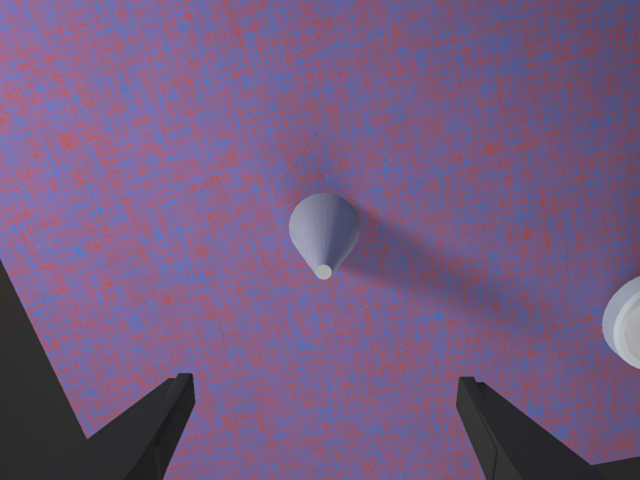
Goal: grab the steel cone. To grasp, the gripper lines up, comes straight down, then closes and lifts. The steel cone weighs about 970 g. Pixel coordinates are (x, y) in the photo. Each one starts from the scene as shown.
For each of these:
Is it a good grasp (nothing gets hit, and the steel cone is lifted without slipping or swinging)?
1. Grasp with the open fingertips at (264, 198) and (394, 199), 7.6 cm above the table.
No
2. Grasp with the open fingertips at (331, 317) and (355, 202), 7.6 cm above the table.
No
